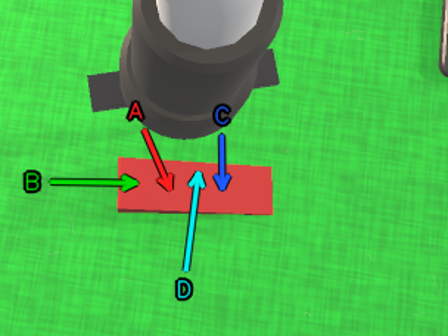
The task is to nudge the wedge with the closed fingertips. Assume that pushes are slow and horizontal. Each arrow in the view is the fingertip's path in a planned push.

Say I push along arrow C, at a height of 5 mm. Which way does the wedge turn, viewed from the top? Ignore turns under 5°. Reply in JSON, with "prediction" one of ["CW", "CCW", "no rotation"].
{"prediction": "CW"}

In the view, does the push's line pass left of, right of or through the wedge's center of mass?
Right of it

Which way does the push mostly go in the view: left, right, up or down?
down

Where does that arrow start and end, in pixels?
From (221, 136) to (222, 188)
